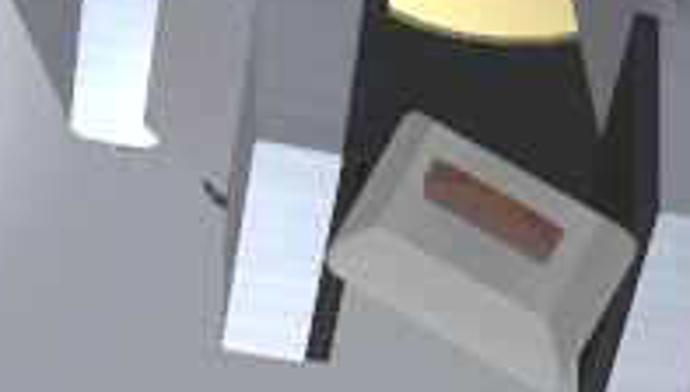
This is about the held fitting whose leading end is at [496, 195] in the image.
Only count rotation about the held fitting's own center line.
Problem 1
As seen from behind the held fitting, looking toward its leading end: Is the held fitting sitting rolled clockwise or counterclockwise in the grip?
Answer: Counterclockwise
